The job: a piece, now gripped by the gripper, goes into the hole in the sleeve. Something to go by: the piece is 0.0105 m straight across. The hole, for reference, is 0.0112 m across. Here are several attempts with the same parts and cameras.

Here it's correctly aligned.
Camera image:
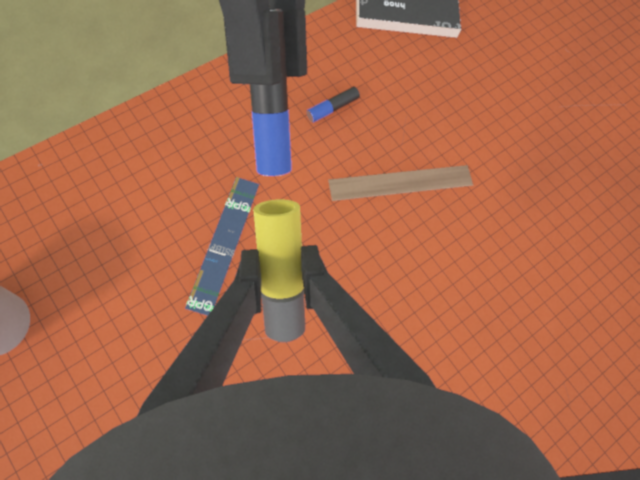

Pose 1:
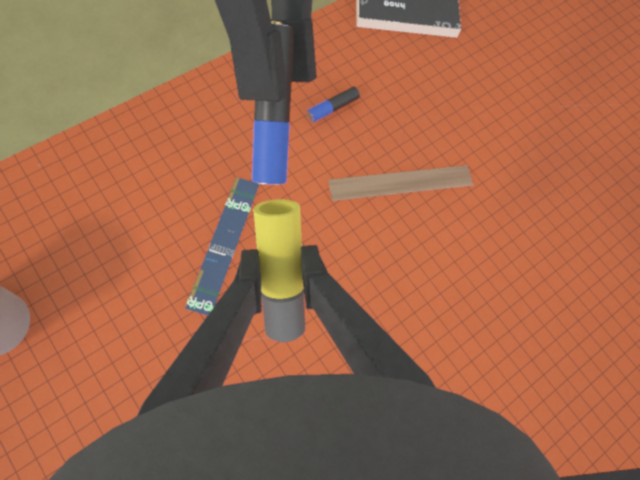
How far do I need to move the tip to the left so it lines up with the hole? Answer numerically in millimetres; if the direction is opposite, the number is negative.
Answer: -1.8
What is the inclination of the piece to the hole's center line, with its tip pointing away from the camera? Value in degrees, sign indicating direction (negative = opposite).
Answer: -11
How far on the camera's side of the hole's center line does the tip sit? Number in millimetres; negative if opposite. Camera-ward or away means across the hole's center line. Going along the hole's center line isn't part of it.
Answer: 0.4
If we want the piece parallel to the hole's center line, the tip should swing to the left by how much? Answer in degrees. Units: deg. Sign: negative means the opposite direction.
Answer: -7
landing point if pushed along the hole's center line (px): (271, 208)

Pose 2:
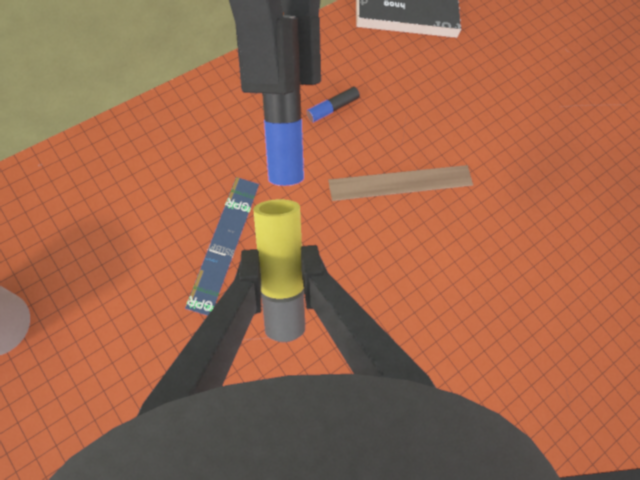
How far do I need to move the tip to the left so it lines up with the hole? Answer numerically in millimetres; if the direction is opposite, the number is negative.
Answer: 3.4
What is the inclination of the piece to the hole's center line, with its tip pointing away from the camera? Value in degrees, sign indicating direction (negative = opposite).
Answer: 2
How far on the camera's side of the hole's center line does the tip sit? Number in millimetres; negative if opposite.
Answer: 4.0
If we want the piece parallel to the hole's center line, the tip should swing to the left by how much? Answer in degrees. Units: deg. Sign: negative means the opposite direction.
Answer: 0
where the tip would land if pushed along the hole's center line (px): (288, 211)

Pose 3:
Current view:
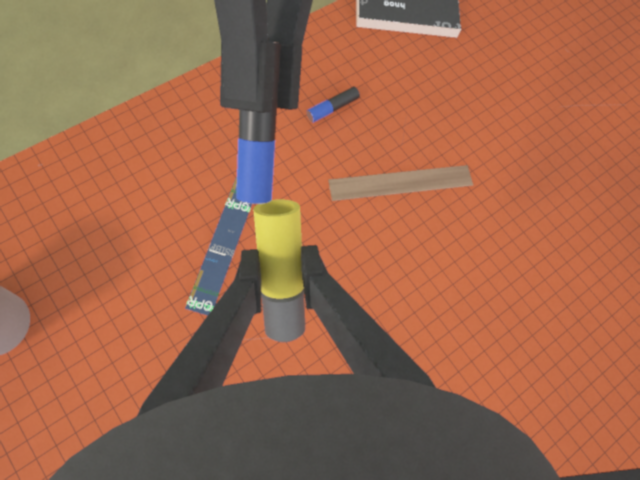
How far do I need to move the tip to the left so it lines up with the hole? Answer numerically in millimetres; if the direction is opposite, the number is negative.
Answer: -6.7
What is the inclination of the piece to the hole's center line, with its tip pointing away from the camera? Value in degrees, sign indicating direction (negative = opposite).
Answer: -4
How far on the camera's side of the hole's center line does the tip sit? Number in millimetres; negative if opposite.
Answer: 4.2
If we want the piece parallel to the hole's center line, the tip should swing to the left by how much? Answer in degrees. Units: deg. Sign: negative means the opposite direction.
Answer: -7
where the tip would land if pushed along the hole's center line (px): (255, 214)

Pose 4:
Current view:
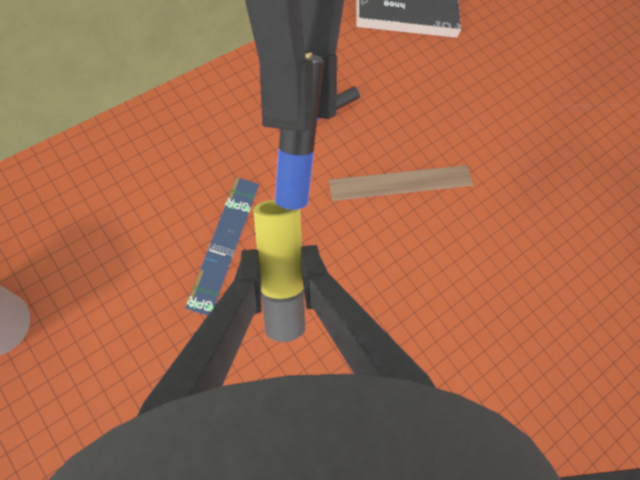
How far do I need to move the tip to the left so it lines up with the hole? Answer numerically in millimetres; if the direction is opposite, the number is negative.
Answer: 4.7
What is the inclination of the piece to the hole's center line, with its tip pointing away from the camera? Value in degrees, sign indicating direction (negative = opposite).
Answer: 8
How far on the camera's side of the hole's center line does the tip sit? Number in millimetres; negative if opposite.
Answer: -1.5
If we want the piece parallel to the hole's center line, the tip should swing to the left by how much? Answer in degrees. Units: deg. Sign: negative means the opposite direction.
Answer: -7
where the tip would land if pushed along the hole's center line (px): (291, 205)

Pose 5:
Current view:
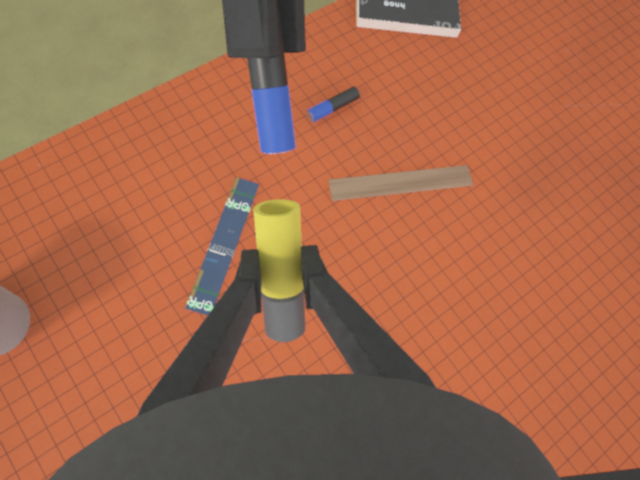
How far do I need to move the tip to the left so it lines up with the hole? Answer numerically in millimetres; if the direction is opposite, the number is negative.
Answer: 1.6
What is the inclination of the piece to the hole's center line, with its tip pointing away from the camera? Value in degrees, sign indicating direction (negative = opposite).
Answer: -5
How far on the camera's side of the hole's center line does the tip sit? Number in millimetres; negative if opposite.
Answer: -0.4
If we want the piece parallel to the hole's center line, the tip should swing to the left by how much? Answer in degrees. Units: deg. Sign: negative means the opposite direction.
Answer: 4
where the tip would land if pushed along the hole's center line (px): (282, 206)

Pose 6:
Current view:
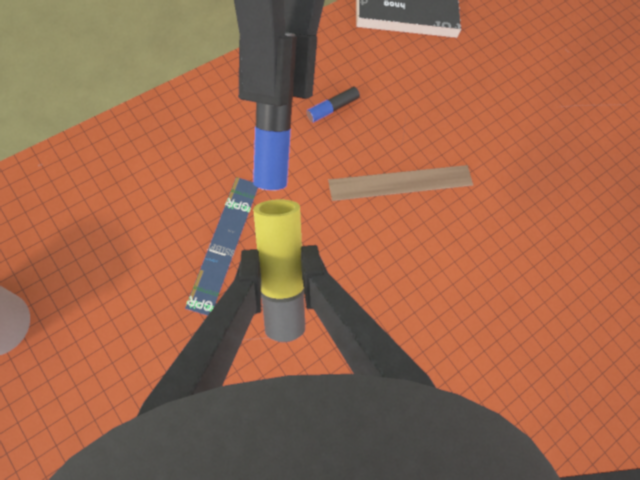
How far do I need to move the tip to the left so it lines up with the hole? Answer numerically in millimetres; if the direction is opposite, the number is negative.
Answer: -1.6
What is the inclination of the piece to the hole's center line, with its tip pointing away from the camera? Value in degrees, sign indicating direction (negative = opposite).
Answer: 1
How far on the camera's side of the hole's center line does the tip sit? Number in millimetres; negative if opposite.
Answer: -3.2
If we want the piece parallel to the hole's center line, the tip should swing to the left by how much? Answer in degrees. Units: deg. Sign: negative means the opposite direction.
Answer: -7
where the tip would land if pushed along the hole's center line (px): (271, 204)
